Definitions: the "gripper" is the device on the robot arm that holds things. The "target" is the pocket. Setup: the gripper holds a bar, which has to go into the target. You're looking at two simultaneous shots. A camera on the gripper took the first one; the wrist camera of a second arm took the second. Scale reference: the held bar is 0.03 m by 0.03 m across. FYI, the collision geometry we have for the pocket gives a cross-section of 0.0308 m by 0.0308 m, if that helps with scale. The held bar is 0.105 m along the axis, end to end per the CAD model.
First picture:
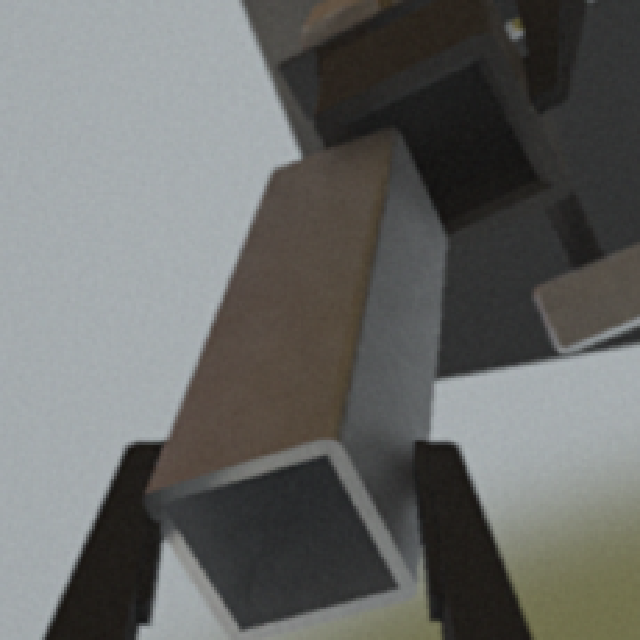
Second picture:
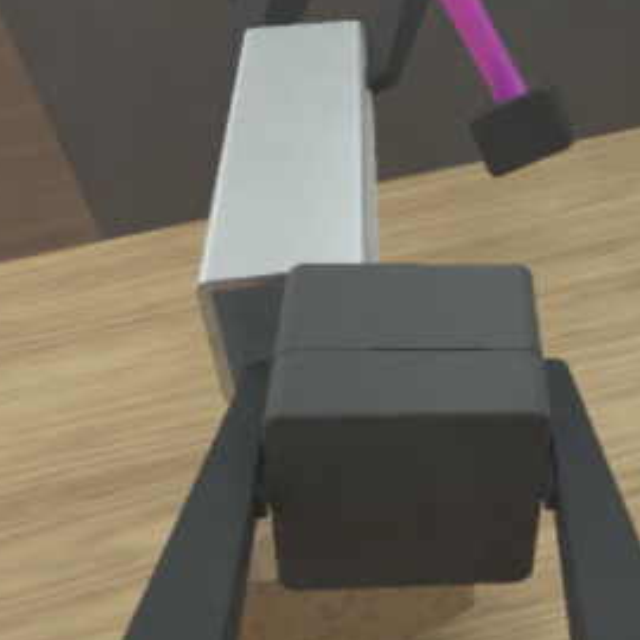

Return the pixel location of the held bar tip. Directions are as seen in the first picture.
(359, 208)

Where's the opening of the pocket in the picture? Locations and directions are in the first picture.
(444, 156)

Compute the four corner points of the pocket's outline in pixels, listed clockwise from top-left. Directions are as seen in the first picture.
(346, 129), (477, 64), (540, 183), (414, 242)

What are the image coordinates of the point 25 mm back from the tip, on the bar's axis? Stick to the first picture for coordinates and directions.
(346, 265)

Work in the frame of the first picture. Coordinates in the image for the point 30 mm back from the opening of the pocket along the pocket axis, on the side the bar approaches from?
(449, 222)

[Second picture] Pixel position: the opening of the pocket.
(410, 352)

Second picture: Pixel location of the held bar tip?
(294, 337)

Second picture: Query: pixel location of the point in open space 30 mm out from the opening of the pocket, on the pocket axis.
(412, 251)

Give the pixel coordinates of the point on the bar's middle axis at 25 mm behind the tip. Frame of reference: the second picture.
(299, 256)

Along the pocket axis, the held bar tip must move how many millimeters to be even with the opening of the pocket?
3.2 mm

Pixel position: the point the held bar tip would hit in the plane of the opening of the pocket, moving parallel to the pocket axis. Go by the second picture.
(292, 349)

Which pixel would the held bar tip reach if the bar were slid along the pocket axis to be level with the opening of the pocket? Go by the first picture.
(359, 201)

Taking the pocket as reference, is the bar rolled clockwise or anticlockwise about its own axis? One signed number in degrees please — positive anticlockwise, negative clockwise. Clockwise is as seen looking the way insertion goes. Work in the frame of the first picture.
-5

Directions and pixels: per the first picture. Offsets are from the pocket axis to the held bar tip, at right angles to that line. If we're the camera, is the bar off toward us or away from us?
away from us

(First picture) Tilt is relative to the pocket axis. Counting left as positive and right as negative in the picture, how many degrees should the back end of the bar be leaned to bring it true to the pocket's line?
-4°

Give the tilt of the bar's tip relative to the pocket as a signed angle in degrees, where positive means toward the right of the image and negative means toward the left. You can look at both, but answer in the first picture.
+4°

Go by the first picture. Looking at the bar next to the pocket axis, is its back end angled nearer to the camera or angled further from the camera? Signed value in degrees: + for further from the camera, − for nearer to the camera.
-1

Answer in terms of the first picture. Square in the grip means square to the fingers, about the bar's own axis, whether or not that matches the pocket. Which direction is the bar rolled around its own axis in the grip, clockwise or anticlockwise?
anticlockwise

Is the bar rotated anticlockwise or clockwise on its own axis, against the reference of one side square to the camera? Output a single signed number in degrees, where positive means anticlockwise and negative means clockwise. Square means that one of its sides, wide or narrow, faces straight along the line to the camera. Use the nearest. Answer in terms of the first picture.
35
